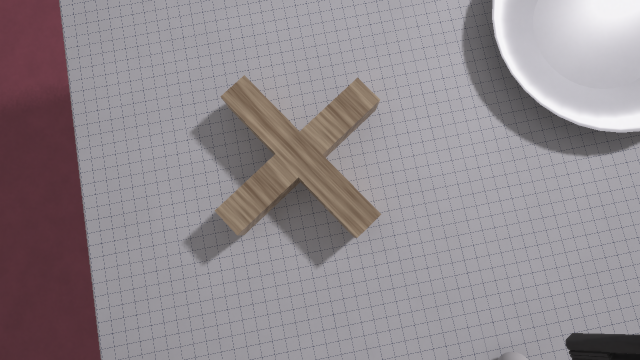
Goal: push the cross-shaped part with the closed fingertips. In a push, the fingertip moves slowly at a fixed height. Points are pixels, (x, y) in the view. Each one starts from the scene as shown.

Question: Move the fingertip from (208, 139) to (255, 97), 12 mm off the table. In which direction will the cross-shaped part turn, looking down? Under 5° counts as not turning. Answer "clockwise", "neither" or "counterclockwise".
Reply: clockwise

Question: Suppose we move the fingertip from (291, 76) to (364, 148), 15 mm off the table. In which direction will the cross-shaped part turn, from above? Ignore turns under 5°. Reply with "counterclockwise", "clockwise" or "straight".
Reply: clockwise

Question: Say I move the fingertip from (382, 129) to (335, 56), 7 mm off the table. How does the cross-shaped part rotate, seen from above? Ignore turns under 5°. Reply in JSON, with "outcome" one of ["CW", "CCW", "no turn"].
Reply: {"outcome": "CCW"}

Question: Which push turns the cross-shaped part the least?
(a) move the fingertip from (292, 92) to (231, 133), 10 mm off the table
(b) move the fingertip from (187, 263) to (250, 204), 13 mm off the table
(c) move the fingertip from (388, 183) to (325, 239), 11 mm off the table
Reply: (b)
